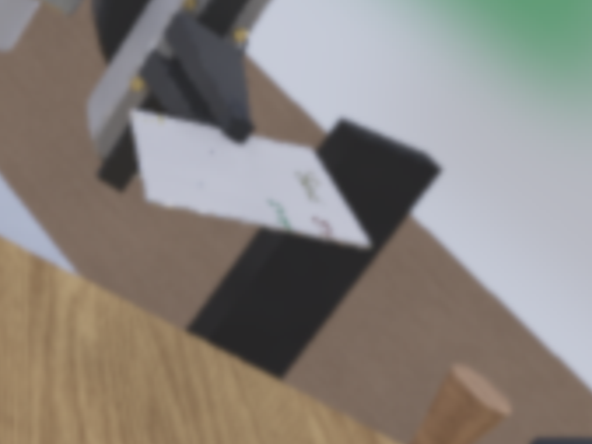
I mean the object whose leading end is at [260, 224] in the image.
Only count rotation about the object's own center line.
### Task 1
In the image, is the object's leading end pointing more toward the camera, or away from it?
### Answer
Toward
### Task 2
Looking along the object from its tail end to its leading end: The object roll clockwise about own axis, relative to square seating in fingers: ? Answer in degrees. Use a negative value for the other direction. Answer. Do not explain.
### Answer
20
